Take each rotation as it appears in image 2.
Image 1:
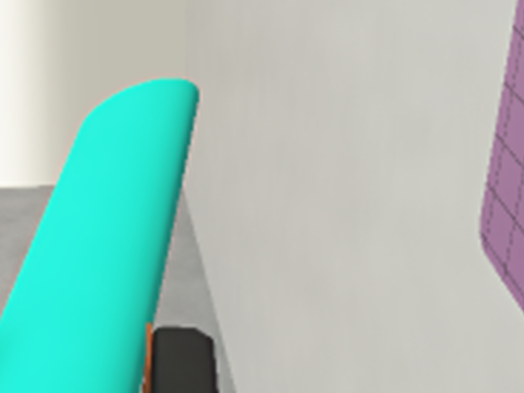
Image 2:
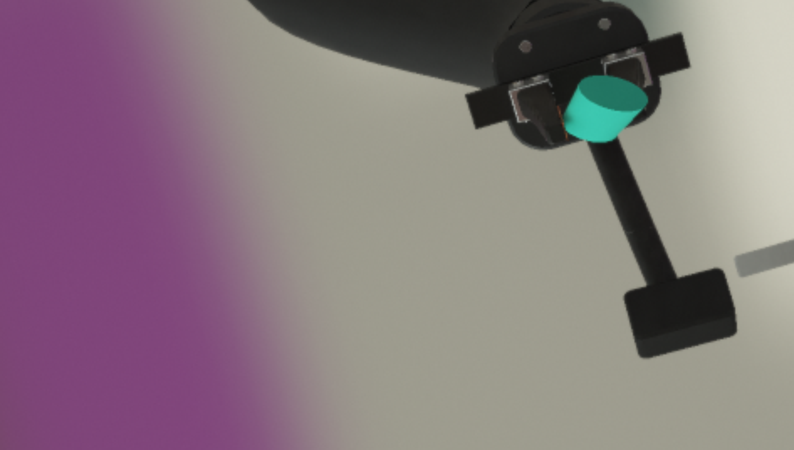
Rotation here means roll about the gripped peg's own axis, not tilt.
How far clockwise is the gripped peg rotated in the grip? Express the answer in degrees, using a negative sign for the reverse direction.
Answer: 30
